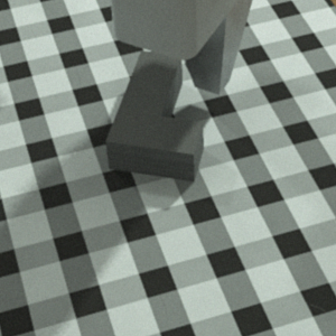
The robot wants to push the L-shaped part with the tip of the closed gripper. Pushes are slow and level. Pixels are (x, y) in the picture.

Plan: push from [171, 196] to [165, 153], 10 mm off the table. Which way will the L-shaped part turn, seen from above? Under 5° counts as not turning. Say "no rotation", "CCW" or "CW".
no rotation
